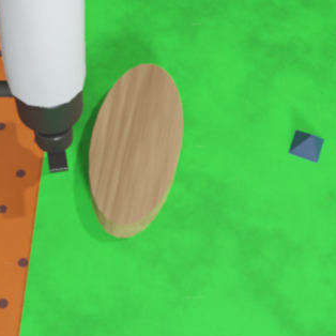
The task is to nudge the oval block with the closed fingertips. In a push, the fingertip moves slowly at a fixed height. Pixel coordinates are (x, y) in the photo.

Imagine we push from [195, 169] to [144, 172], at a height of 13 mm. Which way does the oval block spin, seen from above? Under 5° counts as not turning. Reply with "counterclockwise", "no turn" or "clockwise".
clockwise
